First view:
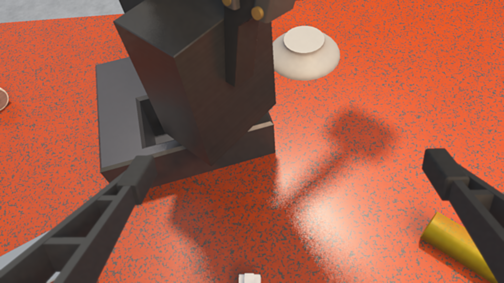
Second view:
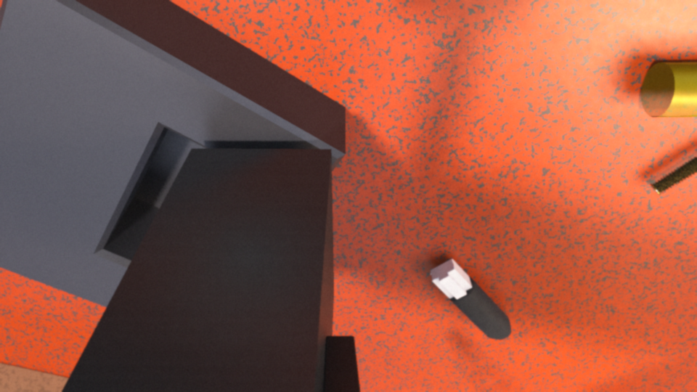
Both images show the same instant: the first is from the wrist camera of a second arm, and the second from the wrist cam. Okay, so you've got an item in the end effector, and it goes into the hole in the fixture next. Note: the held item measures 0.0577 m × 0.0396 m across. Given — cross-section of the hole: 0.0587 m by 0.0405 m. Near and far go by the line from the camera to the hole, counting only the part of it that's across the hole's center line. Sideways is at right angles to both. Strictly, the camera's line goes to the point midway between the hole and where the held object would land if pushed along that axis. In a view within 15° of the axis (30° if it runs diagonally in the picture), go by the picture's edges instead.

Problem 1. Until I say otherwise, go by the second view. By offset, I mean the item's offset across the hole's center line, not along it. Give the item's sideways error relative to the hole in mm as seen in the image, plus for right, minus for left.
+25.7 mm
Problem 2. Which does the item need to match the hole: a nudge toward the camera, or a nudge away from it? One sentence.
It needs a nudge away from the camera.
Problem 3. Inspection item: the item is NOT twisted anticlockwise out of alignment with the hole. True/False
False
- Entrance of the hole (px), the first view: [185, 109]
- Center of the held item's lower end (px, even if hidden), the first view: [221, 118]
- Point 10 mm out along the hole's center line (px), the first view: [181, 99]
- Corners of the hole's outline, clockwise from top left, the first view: [138, 99], [221, 77], [236, 120], [144, 145]
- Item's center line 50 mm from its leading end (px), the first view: [205, 55]
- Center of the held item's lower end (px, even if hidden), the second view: [270, 227]
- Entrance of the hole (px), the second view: [187, 223]
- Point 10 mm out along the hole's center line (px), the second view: [179, 243]
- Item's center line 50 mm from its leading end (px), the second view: [241, 363]
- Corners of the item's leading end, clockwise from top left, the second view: [193, 148], [330, 149], [333, 290], [222, 289]
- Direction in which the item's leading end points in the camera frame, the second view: [0.01, -0.58, 0.81]
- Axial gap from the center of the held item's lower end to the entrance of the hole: 7.7 mm
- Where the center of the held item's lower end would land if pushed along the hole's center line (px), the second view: [273, 211]
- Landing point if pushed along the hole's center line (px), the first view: [223, 126]
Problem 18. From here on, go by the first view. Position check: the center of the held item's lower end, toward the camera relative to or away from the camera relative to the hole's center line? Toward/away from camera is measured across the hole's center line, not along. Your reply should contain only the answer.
Toward
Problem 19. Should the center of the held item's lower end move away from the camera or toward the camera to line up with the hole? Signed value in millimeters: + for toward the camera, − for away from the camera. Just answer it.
-22.3
